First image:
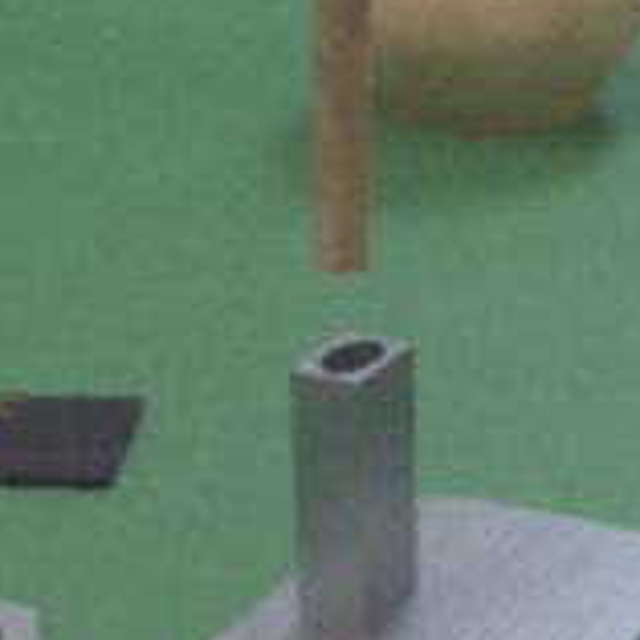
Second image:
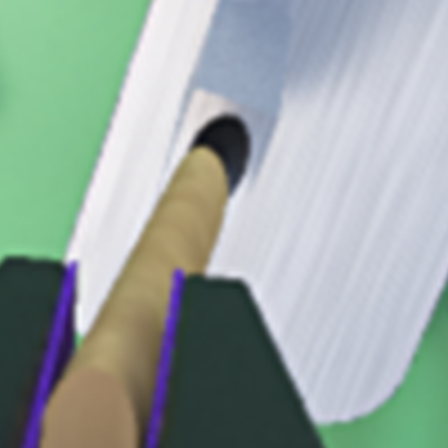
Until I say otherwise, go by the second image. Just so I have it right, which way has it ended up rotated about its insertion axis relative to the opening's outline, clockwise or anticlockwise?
Anticlockwise
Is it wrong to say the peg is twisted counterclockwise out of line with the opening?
No
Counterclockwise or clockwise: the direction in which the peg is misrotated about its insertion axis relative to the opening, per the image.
counterclockwise
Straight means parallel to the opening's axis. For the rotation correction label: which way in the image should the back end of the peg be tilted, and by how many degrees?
Right, 3°
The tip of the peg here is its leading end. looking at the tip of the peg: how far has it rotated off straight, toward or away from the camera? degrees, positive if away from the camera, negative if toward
+11°
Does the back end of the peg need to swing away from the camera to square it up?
Yes
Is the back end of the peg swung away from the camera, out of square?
No
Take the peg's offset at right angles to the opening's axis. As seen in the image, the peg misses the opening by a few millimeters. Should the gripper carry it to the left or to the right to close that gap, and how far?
To the right, 1 mm
